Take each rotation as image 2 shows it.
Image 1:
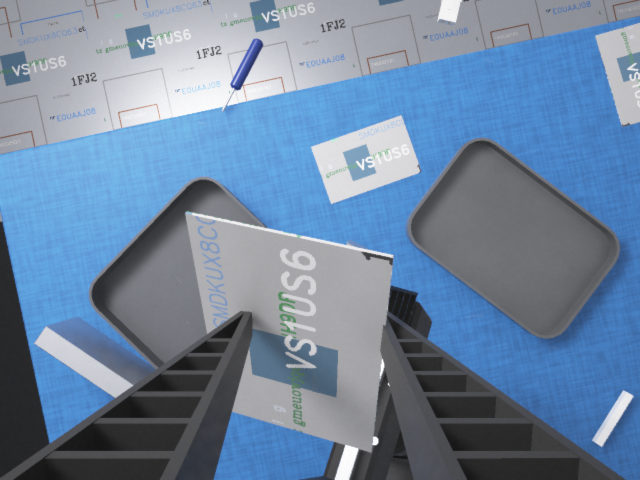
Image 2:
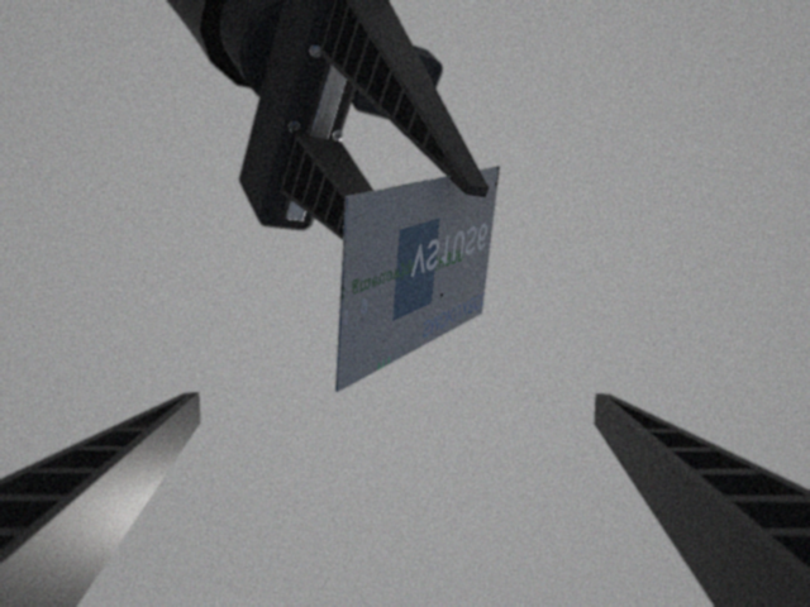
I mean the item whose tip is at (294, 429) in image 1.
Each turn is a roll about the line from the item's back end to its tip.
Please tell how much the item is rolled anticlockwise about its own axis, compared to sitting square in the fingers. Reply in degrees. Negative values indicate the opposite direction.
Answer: 18
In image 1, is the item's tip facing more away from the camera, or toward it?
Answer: Away
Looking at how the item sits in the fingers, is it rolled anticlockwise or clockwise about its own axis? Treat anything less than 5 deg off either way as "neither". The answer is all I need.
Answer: Anticlockwise
